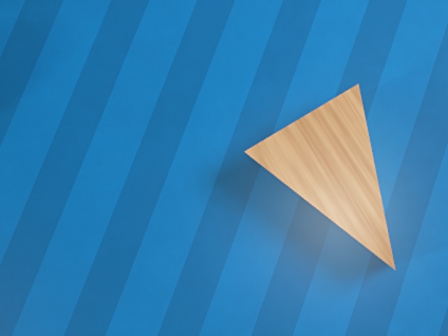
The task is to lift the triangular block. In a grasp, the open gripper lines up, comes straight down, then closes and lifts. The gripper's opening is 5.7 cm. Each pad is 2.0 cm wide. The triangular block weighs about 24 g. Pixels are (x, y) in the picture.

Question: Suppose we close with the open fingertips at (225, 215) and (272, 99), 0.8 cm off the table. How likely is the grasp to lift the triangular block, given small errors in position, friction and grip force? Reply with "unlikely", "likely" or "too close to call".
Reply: too close to call
